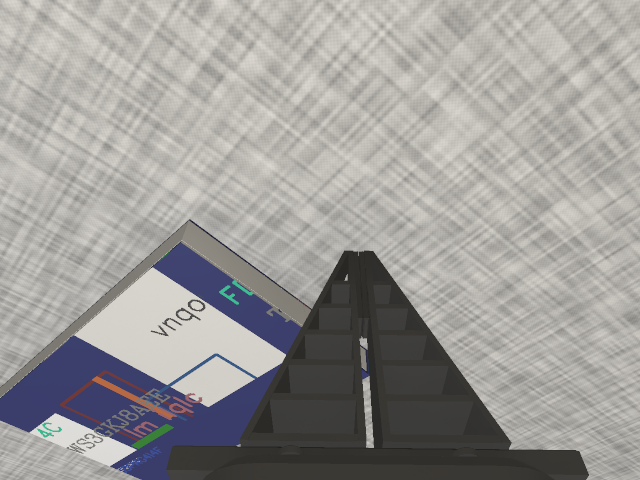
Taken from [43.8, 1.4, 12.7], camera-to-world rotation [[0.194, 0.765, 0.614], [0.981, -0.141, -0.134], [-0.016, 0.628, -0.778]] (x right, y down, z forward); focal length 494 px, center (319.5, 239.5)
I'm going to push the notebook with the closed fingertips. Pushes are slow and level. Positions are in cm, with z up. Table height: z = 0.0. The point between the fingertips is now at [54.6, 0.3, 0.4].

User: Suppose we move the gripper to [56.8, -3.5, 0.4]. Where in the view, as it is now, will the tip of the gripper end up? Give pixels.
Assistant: [263, 318]

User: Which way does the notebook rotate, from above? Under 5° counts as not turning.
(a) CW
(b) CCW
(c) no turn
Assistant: c

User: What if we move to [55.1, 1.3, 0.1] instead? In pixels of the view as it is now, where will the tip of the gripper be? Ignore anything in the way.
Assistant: [387, 261]
